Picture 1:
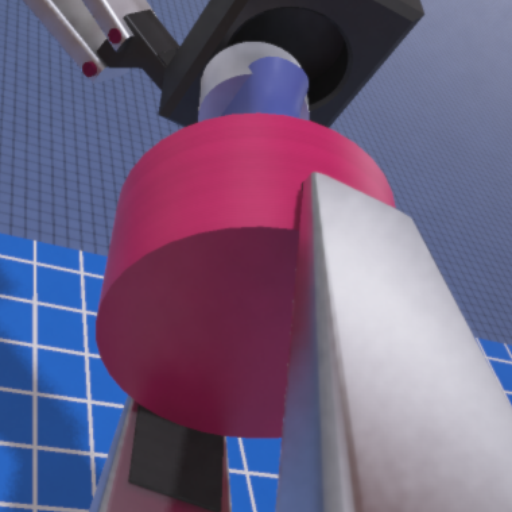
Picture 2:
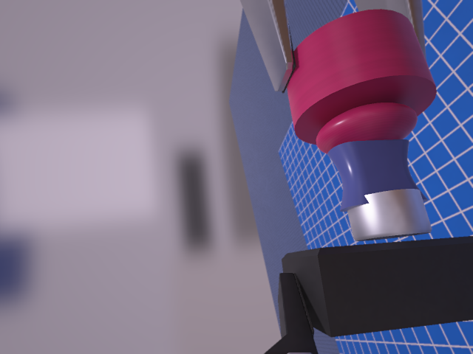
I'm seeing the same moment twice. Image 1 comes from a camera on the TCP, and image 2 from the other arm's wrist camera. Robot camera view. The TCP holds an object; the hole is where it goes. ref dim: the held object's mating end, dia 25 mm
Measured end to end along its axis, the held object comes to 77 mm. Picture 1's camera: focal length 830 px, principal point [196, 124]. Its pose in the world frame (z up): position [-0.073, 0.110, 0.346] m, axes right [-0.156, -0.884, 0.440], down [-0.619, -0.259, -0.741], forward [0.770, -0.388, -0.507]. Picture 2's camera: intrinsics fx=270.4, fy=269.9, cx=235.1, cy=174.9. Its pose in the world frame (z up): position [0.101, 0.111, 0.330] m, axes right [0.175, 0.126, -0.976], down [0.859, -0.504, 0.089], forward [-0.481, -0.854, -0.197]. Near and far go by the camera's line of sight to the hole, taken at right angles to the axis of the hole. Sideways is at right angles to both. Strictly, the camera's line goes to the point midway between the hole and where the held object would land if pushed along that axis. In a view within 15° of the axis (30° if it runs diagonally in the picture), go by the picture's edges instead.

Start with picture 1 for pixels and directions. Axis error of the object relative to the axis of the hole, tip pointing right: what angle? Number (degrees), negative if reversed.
0
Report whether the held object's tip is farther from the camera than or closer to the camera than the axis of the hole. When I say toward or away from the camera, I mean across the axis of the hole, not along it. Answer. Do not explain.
Farther
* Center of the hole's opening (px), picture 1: [287, 63]
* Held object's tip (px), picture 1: [253, 84]
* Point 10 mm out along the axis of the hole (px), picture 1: [289, 87]
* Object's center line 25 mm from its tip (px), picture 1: [253, 149]
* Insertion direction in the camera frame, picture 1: [0.05, -0.60, 0.79]
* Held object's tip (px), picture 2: [391, 237]
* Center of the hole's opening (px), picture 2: [364, 245]
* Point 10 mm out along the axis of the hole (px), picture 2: [358, 218]
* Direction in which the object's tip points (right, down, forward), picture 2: [0.09, 0.95, -0.31]
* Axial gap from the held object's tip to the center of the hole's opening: 2.1 mm
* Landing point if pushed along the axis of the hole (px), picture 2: [392, 243]
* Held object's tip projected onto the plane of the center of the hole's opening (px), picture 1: [253, 79]
